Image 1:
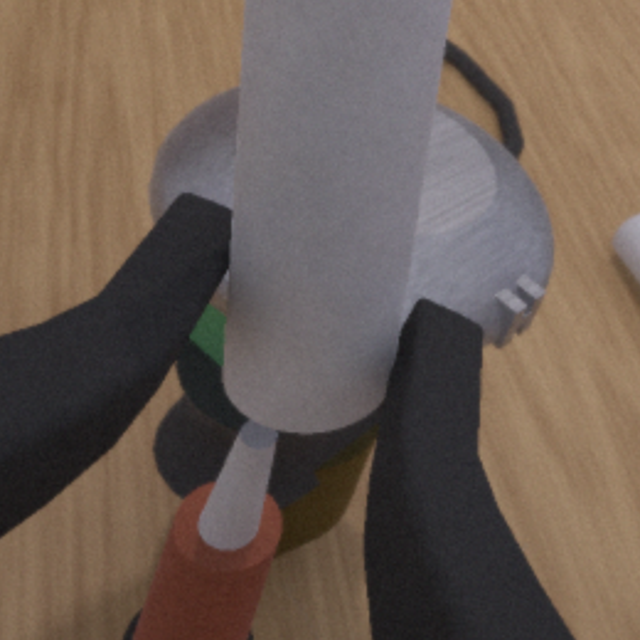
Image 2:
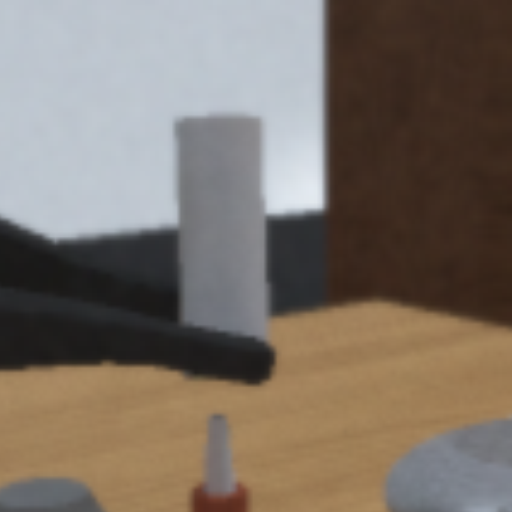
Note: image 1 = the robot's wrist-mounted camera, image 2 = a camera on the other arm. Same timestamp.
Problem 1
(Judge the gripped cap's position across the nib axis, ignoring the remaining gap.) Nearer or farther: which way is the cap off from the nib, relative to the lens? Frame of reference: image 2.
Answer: Nearer
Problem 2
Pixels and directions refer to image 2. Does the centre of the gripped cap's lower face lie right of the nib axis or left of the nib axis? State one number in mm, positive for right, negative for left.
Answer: +1.6
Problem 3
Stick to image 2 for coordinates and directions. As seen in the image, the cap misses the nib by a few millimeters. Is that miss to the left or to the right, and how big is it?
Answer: To the right, 1.6 mm
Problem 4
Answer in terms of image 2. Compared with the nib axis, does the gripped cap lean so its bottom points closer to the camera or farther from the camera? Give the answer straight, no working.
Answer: Closer
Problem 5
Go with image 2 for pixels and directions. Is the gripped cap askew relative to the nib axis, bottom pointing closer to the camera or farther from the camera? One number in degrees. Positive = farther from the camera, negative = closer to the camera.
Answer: -10
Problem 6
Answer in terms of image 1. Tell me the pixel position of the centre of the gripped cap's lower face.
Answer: (309, 373)
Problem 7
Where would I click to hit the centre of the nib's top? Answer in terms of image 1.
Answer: (259, 434)
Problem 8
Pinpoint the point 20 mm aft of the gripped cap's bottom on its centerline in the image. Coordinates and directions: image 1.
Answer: (334, 151)
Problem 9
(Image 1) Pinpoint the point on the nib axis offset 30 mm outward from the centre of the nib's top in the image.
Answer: (362, 123)
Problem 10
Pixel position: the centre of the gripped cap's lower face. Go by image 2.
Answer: (227, 378)
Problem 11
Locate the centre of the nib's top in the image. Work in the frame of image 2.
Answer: (217, 417)
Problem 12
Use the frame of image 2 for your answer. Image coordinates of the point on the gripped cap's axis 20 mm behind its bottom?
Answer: (222, 235)
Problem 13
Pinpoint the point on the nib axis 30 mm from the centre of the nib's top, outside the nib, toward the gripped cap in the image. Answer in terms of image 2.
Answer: (211, 208)
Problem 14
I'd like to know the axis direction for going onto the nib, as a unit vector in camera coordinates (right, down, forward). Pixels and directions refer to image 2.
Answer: [0.02, 0.94, 0.34]
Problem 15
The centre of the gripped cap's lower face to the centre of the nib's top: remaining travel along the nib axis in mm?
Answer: 6.3 mm
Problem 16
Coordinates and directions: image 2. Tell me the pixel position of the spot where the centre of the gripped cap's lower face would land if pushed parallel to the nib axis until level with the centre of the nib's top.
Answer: (228, 420)
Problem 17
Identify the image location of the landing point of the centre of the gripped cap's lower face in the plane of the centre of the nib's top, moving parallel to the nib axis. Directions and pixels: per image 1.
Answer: (290, 429)
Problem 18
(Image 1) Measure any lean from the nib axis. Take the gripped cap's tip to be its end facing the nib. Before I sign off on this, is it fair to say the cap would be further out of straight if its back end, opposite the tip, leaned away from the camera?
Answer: Yes
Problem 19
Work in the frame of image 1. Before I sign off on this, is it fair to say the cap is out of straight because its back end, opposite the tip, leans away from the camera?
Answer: Yes
